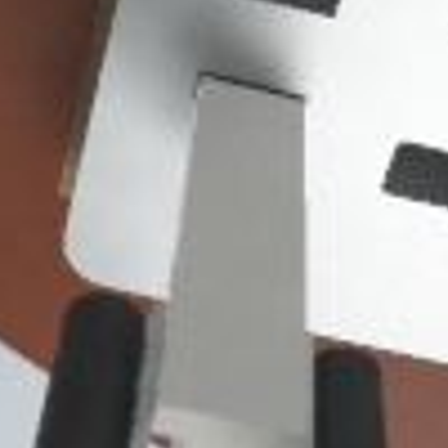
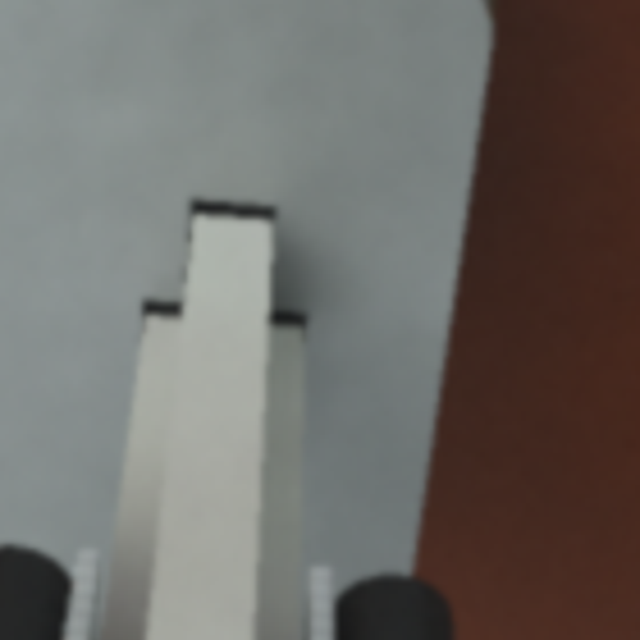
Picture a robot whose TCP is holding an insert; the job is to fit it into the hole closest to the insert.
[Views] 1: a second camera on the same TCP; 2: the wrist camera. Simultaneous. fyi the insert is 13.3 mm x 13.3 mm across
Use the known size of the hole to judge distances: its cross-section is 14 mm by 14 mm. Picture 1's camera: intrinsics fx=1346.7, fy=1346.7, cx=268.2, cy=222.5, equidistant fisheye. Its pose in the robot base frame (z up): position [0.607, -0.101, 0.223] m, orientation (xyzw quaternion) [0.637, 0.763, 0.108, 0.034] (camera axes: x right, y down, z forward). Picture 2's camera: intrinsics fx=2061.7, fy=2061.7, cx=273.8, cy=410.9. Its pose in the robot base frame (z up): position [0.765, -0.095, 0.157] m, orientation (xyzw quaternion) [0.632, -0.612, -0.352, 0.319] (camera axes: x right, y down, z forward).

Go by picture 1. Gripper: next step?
It's lined up and straight, so slide it straight in.
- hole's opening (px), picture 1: (240, 129)
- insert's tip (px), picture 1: (240, 134)
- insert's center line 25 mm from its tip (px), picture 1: (231, 248)
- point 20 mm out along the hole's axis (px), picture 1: (234, 217)
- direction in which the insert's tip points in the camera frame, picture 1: [0.02, -0.56, 0.83]
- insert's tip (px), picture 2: (227, 289)
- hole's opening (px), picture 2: (227, 276)
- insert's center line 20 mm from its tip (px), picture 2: (217, 425)
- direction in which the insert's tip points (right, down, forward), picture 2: [0.02, -0.56, 0.83]
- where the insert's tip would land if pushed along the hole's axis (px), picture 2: (228, 279)
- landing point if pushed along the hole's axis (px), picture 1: (240, 127)
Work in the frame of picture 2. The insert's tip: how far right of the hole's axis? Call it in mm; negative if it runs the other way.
0.1
